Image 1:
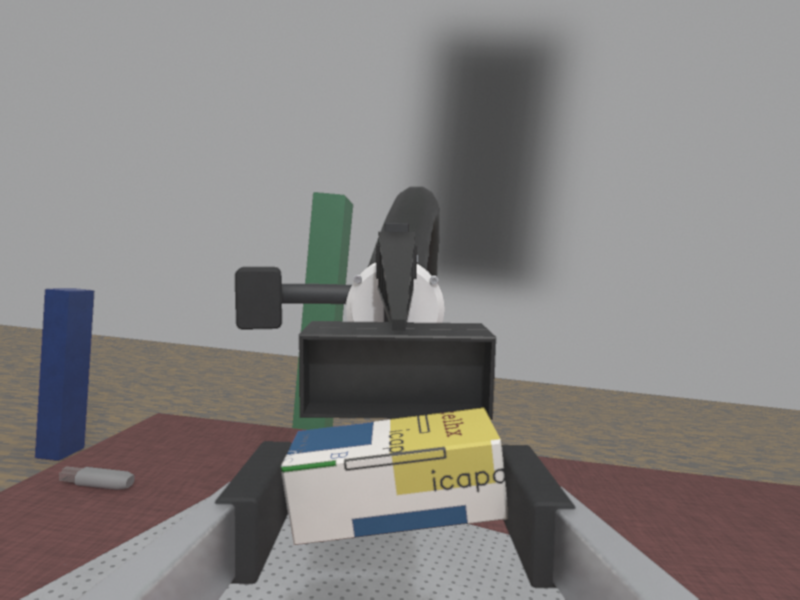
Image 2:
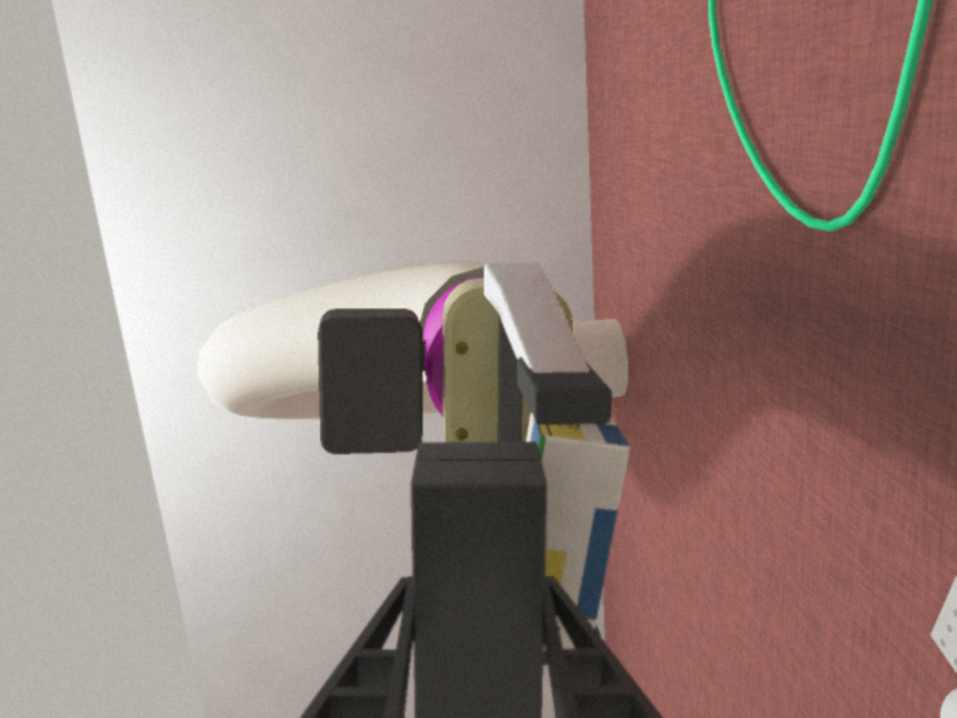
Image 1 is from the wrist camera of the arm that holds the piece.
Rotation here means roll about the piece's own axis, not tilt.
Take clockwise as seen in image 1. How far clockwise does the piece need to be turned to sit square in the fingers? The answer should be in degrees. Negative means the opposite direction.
7.9

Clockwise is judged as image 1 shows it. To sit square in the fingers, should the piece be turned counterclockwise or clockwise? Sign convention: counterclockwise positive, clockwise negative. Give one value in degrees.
-7.9

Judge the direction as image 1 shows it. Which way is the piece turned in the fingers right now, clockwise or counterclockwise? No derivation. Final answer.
Counterclockwise
